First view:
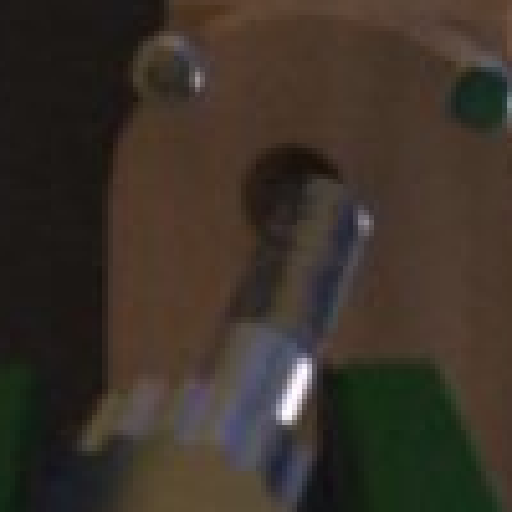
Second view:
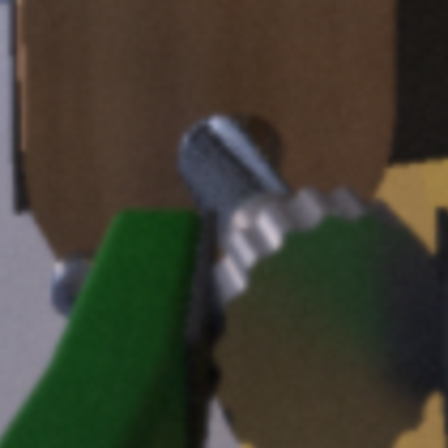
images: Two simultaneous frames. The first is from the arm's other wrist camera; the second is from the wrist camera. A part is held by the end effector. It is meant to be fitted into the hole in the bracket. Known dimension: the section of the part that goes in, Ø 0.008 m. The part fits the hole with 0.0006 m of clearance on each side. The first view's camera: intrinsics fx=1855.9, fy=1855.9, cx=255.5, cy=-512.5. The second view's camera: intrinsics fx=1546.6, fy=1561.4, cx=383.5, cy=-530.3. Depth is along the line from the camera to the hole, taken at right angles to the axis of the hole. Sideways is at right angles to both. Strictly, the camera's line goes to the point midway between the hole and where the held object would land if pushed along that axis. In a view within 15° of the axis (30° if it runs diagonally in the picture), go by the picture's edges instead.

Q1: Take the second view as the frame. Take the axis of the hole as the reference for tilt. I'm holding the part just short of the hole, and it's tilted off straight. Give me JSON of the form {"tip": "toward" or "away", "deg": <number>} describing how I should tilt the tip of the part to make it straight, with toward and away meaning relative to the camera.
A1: {"tip": "toward", "deg": 6}

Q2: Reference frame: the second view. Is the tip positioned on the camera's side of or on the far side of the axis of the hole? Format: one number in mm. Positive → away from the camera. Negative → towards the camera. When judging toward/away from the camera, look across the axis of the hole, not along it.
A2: -2

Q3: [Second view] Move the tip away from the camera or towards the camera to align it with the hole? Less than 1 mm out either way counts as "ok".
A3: Away

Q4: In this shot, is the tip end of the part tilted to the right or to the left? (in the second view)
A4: It's tilted to the left.
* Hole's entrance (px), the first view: (294, 199)
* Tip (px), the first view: (322, 217)
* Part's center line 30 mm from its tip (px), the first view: (226, 445)
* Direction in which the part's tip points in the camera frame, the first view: [0.26, -0.15, 0.95]
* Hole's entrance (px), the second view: (238, 158)
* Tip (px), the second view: (215, 154)
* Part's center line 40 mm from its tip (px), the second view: (329, 332)
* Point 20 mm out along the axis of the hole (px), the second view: (275, 266)
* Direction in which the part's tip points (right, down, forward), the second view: [-0.32, 0.07, 0.94]
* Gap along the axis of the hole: 1 mm
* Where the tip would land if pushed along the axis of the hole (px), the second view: (214, 151)
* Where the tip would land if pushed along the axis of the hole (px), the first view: (323, 213)

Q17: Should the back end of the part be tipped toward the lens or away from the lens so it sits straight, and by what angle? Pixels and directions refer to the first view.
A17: Toward the lens, 8°

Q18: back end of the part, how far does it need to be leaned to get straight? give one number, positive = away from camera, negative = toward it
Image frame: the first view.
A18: -8°

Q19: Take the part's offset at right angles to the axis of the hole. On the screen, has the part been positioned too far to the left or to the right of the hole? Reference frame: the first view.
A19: It has been positioned too far to the right.

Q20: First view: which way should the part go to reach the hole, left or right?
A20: left
